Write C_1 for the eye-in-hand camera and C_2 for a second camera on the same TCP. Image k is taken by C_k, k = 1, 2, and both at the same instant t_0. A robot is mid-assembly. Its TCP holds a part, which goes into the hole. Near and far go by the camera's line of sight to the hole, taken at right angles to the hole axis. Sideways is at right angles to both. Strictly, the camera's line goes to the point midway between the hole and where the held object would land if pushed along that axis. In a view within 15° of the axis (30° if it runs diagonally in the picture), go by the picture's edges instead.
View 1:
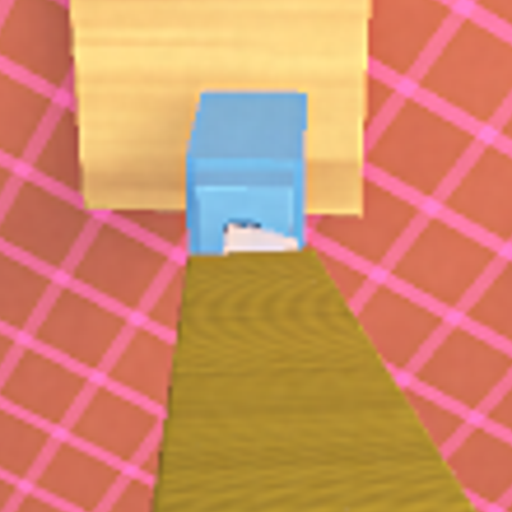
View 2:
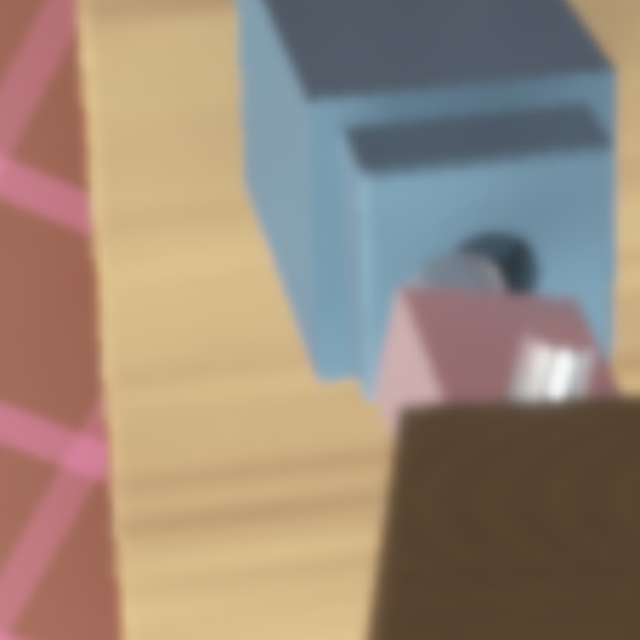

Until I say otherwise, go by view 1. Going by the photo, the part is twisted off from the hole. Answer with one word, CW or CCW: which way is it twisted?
CW
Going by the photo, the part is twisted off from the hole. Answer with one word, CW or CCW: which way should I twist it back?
CCW
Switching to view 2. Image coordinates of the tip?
(453, 292)
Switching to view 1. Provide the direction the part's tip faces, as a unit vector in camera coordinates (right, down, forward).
[0.12, -0.33, 0.94]
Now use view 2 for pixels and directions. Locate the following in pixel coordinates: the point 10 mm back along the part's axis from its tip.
(490, 382)
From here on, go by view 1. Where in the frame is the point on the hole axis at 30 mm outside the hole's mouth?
(231, 333)
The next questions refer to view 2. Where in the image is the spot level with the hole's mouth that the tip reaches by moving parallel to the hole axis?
(447, 280)
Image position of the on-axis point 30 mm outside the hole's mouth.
(620, 529)
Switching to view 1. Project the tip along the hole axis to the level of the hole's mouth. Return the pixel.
(259, 232)
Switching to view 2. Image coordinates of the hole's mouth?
(490, 277)
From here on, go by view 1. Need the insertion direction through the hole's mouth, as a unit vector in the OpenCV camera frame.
[0.11, -0.42, 0.90]
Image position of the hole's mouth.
(243, 231)
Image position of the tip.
(259, 237)
